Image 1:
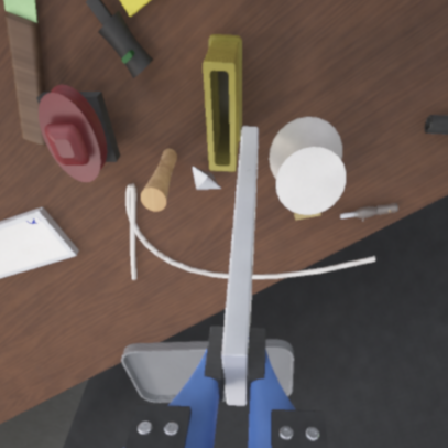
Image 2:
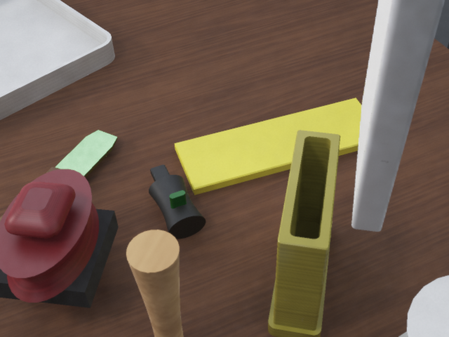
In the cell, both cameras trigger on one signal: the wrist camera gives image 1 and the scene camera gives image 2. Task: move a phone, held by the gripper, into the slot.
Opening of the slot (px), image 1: (221, 122)
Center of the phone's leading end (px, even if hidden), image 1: (249, 169)
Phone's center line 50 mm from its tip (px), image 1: (245, 230)
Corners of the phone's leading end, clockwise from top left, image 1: (243, 126), (257, 127), (255, 203), (243, 203)
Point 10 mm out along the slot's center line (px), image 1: (219, 128)
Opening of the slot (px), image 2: (311, 183)
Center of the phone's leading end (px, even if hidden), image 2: (370, 162)
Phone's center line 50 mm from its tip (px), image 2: (394, 49)
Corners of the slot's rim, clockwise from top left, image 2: (305, 135), (331, 138), (319, 239), (288, 235)
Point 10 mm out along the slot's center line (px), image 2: (313, 164)
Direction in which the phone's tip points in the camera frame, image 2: [0.09, 0.56, 0.82]
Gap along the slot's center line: 28.8 mm
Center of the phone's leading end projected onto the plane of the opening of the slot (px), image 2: (359, 219)
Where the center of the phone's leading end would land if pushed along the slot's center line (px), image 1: (250, 148)

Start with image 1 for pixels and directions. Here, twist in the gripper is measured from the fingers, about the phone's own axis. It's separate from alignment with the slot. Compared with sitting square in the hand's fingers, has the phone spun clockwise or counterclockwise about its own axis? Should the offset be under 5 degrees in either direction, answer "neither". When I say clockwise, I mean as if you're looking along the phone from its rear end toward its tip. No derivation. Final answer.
neither

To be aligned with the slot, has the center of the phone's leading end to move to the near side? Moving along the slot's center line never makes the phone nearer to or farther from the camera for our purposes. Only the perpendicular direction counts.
Yes

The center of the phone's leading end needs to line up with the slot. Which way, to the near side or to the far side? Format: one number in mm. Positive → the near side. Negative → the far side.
12.3

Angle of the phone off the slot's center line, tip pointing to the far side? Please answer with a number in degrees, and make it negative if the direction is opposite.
-11

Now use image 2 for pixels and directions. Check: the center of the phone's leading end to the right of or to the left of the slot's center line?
Right

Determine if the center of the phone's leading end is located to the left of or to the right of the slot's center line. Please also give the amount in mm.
Right, 18.9 mm

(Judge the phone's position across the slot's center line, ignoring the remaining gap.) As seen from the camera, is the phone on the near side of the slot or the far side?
near

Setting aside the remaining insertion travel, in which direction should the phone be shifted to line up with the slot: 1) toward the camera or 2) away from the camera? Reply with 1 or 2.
2
